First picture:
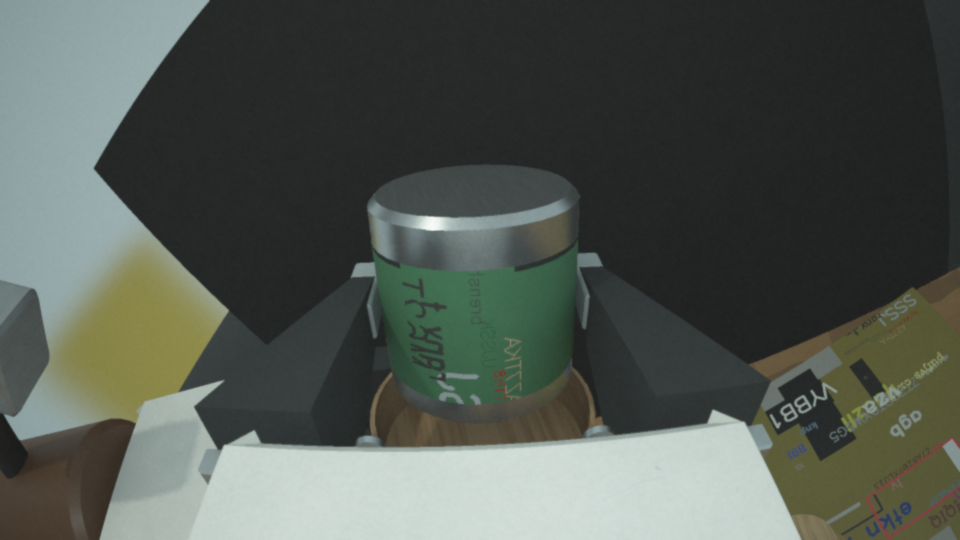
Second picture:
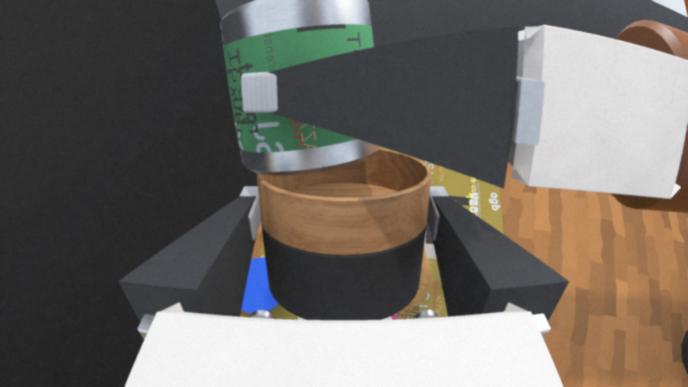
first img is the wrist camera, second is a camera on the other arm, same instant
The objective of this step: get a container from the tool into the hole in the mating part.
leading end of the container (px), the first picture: [481, 368]
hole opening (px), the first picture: [482, 406]
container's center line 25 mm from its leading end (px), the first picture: [477, 293]
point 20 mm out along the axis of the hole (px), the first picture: [479, 353]
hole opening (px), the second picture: [344, 166]
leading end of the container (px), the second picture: [313, 154]
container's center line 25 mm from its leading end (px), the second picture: [304, 88]
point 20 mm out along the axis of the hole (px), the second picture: [344, 112]
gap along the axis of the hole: 3.9 mm
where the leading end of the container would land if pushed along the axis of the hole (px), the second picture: [313, 164]
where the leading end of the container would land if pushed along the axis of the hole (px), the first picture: [482, 377]

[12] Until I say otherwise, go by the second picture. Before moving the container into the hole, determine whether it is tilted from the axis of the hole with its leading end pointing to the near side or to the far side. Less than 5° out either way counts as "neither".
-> neither

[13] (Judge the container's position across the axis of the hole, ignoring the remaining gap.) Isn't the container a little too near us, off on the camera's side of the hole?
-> No

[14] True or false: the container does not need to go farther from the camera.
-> True

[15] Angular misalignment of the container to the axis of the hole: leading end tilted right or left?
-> right

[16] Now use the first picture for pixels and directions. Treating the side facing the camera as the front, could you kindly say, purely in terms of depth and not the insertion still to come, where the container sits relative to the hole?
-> Behind it

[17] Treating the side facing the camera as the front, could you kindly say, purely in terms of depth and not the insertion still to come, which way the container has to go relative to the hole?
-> Toward the front
